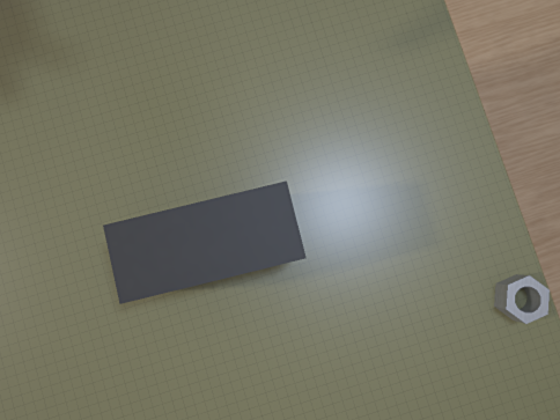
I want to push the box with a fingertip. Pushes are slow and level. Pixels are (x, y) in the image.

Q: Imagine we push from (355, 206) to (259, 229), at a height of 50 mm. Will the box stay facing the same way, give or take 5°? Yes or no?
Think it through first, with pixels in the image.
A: In the image, it goes mostly left.
The center of mass is at (211, 242).
The push's line passes through the center of mass.
Pushing left, through the center of mass, slides it with almost no turn.
Answer: Yes
